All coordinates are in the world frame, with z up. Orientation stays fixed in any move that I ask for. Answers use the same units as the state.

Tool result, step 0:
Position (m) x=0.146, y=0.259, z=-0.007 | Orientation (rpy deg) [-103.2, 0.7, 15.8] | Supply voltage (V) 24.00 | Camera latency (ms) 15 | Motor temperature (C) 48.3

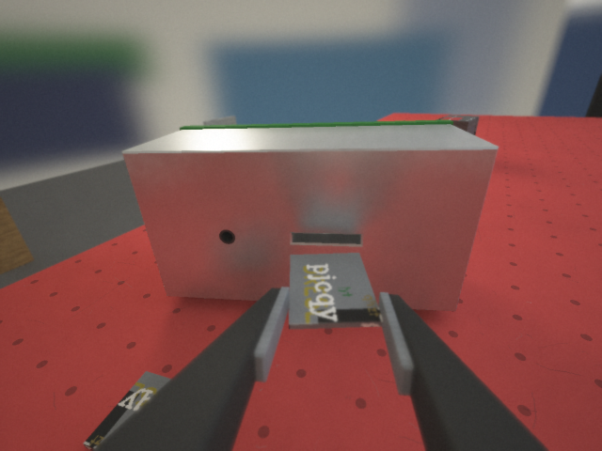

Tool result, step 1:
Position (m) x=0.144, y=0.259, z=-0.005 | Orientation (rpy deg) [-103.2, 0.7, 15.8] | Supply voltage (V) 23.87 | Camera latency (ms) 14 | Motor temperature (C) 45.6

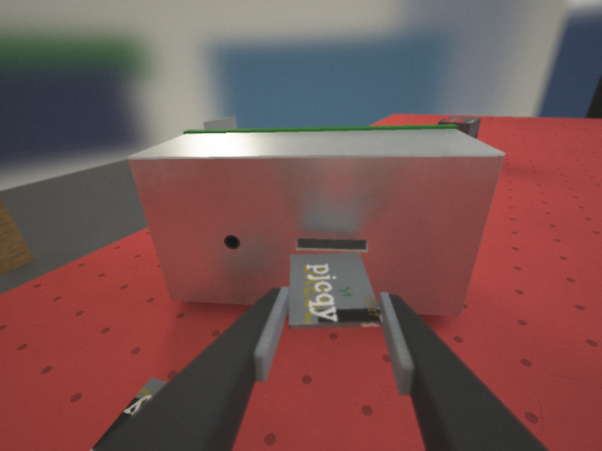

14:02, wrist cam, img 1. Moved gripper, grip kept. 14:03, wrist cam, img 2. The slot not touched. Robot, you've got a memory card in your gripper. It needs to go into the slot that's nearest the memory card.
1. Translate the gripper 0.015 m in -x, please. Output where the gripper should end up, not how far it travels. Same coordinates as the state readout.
x=0.129, y=0.259, z=-0.005
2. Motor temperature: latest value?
45.6 C
